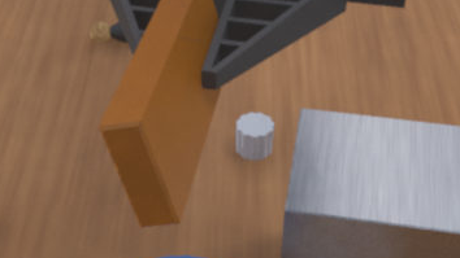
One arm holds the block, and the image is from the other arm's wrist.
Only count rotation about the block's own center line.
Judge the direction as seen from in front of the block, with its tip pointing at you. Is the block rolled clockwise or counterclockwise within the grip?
counterclockwise
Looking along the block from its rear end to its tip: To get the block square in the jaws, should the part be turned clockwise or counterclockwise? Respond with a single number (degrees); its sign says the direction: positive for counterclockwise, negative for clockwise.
17
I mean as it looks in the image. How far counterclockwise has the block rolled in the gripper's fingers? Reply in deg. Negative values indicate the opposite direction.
17
